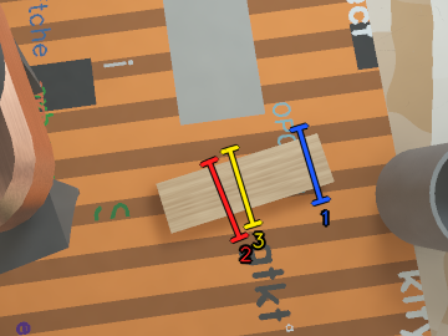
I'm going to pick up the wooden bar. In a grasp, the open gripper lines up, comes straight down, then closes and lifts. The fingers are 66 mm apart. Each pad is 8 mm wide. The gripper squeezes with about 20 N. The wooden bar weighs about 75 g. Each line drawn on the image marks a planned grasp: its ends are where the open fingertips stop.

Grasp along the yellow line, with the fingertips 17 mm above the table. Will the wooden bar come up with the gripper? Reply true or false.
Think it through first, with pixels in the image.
Open fingertips: (229, 149) and (253, 224)
Way in: clear.
The fingers overlap it by 4 mm from their tips.
Width at the pads: 42 mm
Once gripped, the pads press on it head-on.
Weight: about 75 g
Center of mass: (242, 183), 4 mm horizontally from the middle of where it's gripped
The pads can hold that.
Answer: true
